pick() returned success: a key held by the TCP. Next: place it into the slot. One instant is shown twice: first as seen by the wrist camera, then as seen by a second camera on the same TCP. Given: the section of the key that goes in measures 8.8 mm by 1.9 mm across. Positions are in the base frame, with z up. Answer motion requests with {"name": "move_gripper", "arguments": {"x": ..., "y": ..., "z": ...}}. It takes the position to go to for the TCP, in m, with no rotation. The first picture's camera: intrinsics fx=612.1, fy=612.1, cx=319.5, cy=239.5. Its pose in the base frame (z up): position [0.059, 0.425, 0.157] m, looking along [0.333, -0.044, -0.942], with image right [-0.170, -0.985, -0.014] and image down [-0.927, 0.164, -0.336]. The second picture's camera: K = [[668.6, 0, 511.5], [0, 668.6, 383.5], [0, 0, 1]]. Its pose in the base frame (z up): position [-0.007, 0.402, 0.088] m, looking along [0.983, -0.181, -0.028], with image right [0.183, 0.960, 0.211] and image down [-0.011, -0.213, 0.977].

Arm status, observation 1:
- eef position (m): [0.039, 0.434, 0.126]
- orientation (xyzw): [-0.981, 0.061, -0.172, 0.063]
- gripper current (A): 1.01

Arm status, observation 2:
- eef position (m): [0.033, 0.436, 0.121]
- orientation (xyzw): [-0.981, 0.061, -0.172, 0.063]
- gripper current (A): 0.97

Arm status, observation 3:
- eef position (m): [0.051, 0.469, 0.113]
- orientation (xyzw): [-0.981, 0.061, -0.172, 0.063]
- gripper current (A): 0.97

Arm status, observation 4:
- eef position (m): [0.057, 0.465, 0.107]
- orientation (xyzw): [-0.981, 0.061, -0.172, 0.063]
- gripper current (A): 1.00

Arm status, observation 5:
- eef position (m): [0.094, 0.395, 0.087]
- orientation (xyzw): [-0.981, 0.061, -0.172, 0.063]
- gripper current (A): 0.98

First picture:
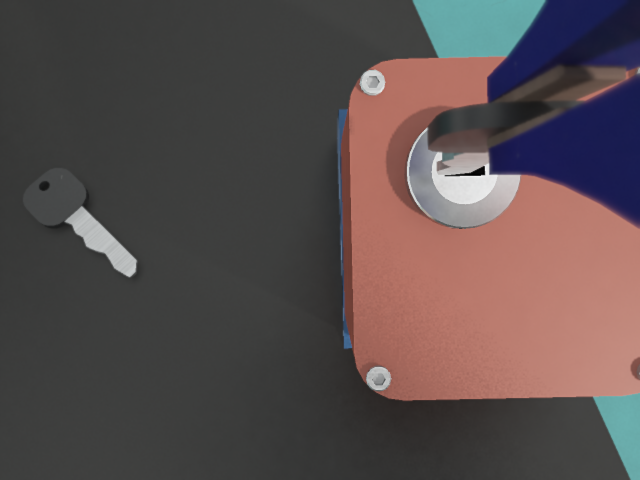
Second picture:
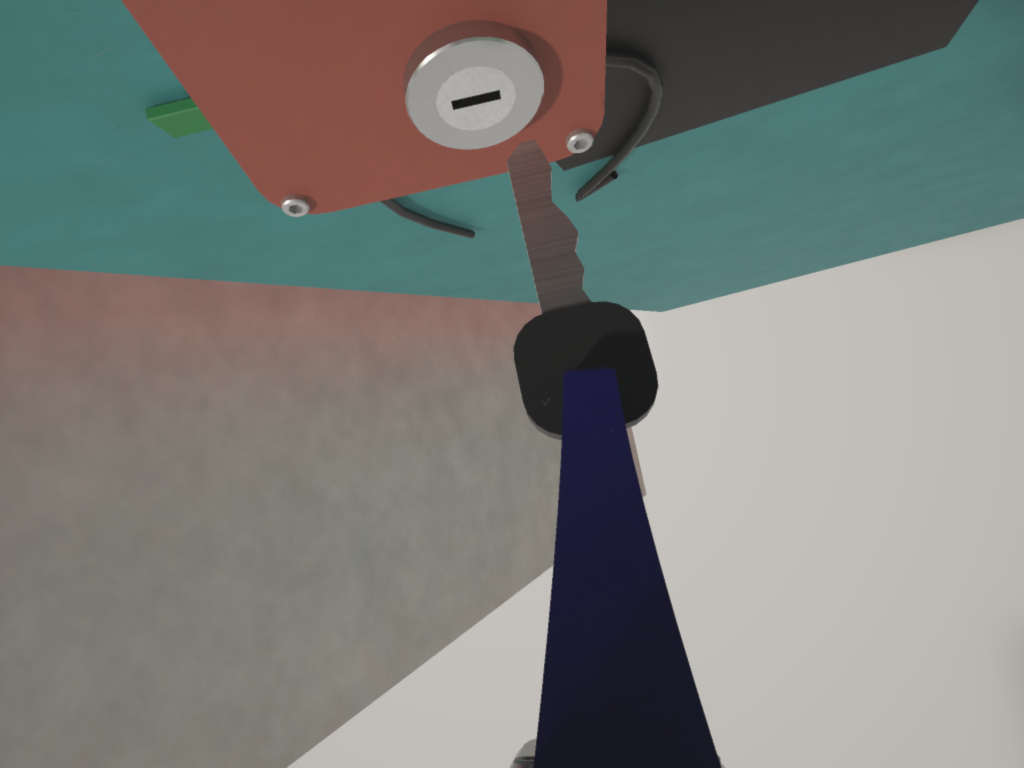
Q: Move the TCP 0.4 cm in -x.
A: {"name": "move_gripper", "arguments": {"x": 0.090, "y": 0.395, "z": 0.087}}
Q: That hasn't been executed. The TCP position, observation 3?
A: [0.051, 0.469, 0.113]
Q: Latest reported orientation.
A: [-0.981, 0.061, -0.172, 0.063]
